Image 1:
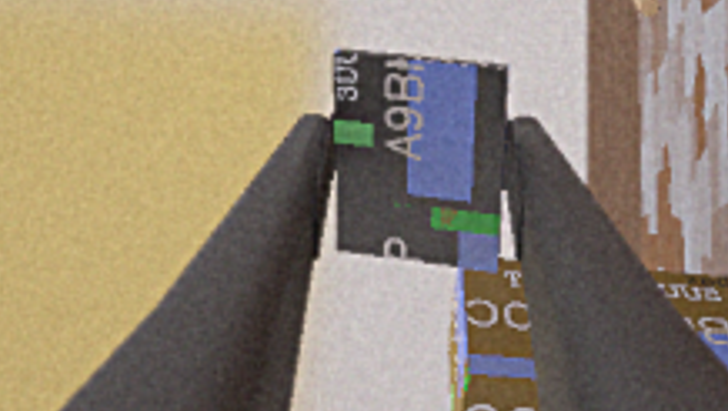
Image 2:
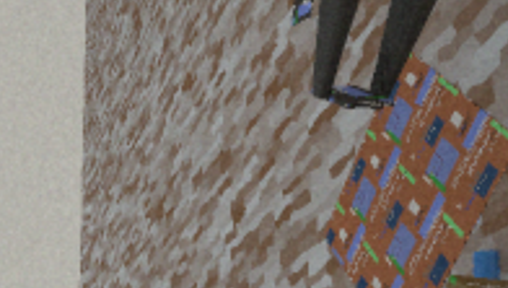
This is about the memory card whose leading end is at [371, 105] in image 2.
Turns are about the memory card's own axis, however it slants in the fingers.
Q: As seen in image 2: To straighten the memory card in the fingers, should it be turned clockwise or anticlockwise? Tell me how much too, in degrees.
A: Clockwise, 11 degrees

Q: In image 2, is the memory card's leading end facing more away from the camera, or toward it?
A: Toward

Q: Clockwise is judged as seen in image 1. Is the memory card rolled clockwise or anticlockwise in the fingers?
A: Clockwise
